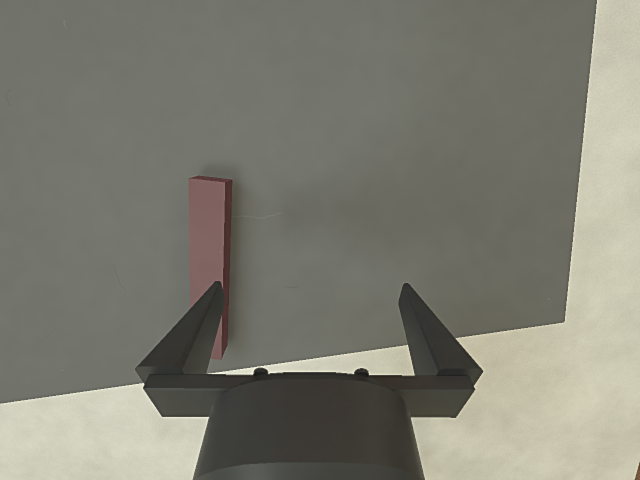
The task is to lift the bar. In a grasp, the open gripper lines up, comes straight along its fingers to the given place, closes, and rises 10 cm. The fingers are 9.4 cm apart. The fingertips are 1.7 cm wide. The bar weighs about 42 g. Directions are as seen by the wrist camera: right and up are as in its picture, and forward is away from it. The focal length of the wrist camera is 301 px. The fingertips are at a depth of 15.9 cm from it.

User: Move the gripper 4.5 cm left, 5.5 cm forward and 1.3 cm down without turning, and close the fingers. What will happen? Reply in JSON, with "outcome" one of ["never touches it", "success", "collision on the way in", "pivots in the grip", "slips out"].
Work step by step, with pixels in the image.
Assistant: Open fingertips: (185, 296) and (317, 298)
Their height above the table: 0.8 cm
Way in: clear.
The fingers overlap it by 1.2 cm from their tips.
Width at the pads: 2.5 cm
Once gripped, the pads press on it head-on.
Weight: about 42 g
Center of mass: (210, 272)
The pads can hold that.
Answer: {"outcome": "success"}

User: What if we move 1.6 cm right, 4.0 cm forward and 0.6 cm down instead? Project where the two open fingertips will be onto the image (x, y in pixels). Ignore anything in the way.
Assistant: (267, 290) and (408, 292)

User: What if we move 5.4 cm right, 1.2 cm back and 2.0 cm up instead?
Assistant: (326, 254) and (516, 256)
